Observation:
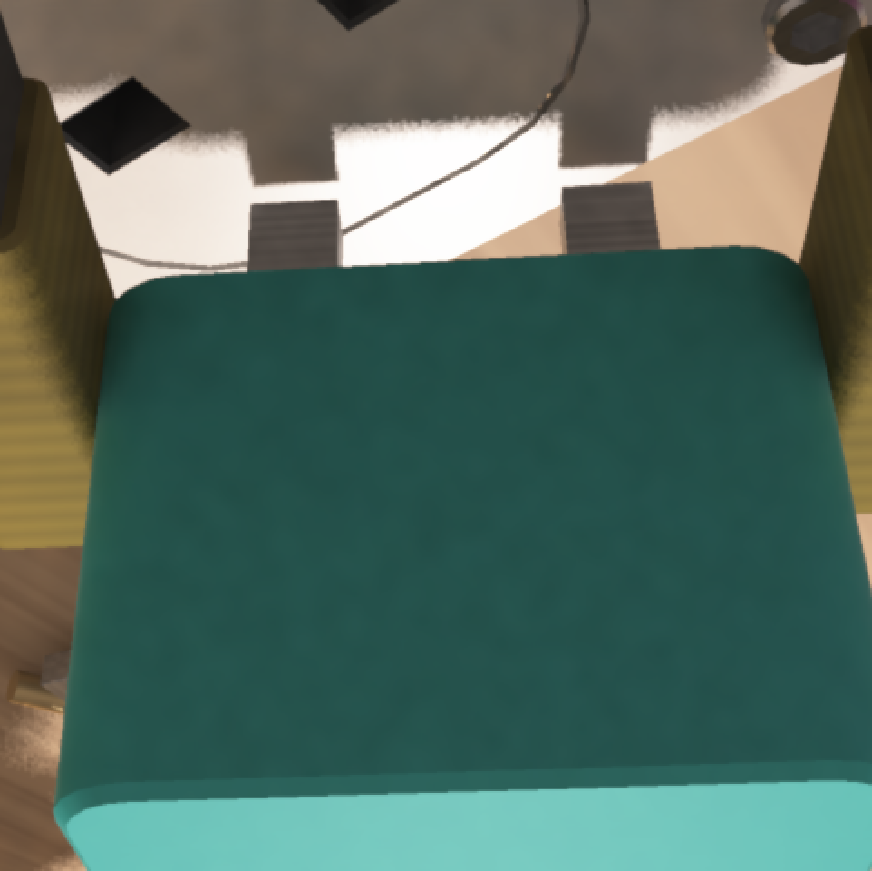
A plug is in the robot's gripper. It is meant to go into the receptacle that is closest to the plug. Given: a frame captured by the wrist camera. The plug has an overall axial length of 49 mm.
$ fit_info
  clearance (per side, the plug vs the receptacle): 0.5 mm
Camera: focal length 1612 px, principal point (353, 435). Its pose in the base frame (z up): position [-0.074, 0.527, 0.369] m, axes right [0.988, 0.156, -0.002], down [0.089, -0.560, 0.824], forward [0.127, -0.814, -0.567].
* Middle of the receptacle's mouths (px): (238, 54)
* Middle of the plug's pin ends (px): (449, 206)
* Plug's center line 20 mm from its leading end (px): (459, 436)
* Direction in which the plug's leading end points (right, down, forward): [0.00, -0.82, 0.57]
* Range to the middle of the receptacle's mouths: 11.0 cm
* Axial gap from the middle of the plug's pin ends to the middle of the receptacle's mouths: 2.3 mm
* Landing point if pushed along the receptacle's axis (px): (448, 182)

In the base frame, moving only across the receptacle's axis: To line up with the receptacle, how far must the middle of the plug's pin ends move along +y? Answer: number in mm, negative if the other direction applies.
9.8

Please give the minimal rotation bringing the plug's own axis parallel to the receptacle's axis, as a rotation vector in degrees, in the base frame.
[0, 0, 0]

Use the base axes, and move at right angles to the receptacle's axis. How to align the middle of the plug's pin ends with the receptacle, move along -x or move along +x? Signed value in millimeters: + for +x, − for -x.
-16.3

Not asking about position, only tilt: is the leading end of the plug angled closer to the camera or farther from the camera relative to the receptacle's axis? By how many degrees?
0 deg

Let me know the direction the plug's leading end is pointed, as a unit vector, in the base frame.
[0.00, 0.00, -1.00]

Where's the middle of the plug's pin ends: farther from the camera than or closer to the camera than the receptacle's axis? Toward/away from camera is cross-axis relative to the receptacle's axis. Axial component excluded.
Farther

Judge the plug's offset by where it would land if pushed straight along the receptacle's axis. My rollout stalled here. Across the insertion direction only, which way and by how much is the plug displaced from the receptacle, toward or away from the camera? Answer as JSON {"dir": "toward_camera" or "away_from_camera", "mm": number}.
{"dir": "away_from_camera", "mm": 12.2}

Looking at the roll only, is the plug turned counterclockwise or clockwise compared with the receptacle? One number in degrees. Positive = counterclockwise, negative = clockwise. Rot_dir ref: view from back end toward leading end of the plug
-33

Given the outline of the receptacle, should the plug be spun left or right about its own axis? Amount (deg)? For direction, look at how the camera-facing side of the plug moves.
33 deg left

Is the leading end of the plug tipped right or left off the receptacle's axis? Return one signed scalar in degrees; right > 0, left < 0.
0
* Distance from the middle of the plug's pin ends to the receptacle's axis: 19.0 mm
